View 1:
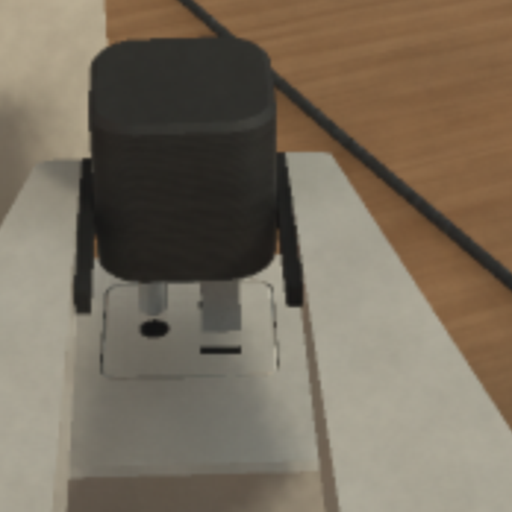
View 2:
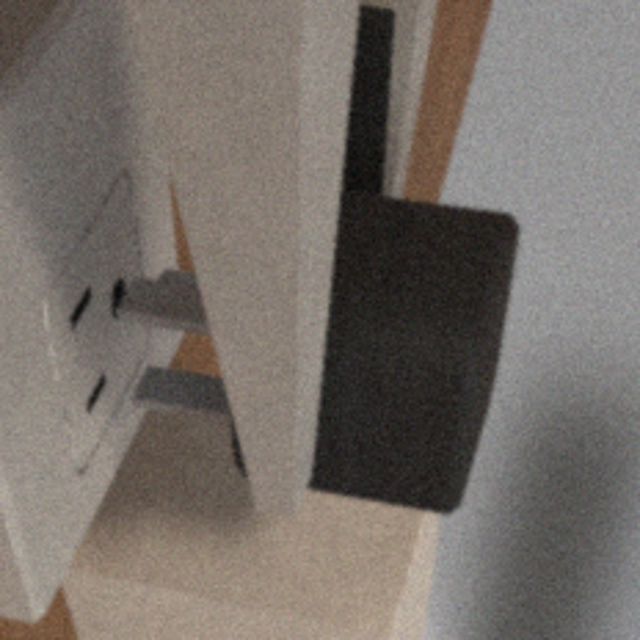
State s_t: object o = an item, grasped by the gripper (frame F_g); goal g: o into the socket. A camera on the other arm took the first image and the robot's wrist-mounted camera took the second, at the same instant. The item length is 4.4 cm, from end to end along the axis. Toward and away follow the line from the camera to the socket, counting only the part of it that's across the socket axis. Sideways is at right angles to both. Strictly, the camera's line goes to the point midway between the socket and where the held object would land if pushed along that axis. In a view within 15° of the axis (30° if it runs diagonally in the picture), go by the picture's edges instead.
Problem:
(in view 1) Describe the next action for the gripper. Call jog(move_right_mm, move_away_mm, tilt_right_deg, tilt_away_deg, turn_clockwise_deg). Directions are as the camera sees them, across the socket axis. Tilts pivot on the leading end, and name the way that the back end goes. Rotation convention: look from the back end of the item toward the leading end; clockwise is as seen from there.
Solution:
jog(0.0, 2.6, 0, 1, 1)
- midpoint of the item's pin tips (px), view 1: (188, 307)
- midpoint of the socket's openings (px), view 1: (189, 327)
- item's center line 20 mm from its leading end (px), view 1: (185, 208)
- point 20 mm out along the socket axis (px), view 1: (186, 229)
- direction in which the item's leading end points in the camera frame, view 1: [0.01, 0.84, 0.55]
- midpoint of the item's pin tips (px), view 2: (145, 317)
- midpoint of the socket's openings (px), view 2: (102, 326)
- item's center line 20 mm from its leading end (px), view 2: (297, 341)
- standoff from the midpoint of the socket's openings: 6.2 mm
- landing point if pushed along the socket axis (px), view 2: (99, 309)
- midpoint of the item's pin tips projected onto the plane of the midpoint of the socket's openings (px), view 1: (189, 337)
